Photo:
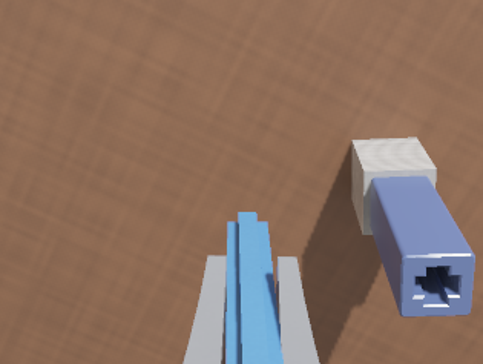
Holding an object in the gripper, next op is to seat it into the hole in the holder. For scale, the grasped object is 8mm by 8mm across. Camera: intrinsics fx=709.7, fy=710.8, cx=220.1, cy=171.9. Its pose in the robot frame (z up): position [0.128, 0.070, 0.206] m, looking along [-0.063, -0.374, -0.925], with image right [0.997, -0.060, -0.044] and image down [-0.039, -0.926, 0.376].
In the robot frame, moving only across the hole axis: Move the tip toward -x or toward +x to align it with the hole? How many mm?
+x, 39 mm
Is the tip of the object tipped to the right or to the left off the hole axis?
left
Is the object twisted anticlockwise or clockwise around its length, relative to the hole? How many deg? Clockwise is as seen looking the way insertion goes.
clockwise, 3°
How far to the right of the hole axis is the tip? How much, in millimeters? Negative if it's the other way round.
-35
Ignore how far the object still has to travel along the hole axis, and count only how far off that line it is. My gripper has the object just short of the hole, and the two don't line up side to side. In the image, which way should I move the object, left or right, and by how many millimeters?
Right, 35 mm
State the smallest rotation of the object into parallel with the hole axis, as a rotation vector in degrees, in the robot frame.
[2, -2, 0]
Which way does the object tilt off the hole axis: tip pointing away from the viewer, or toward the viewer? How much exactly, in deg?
away, 1°
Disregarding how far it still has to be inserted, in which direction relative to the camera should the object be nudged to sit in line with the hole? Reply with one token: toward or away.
away
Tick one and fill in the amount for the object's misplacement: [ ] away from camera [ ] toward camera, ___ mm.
Toward camera, 24 mm
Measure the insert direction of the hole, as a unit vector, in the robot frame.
[0.00, 0.00, -1.00]
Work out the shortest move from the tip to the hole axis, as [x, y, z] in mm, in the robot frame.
[39.0, -16.1, 0.0]
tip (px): (247, 230)
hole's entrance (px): (437, 286)
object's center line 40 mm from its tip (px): (253, 345)
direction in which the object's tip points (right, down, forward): [0.01, -0.35, 0.94]
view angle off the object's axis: 25°
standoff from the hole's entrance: 3 mm
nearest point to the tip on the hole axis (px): (440, 293)
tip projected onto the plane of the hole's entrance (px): (247, 224)
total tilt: 2°
